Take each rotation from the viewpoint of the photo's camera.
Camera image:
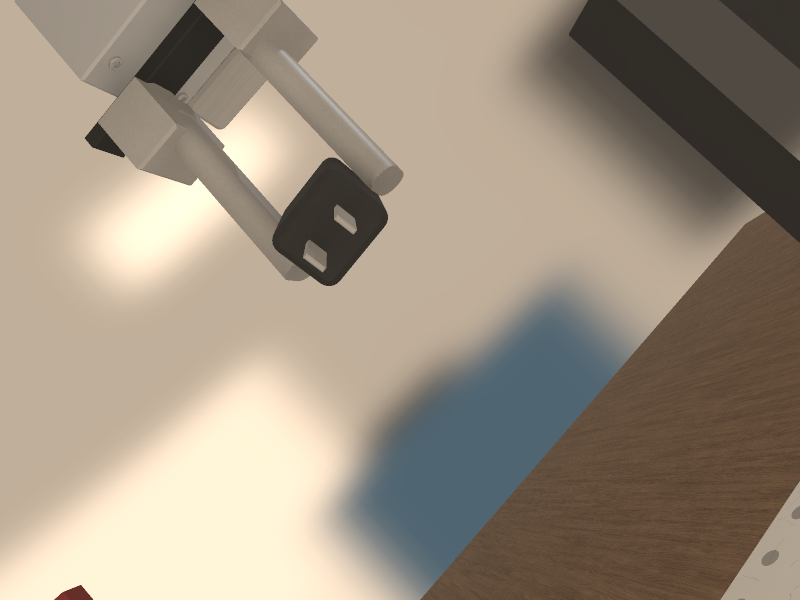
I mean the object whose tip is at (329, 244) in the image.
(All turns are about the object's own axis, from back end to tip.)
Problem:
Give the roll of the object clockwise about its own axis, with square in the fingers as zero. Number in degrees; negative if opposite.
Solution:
-4
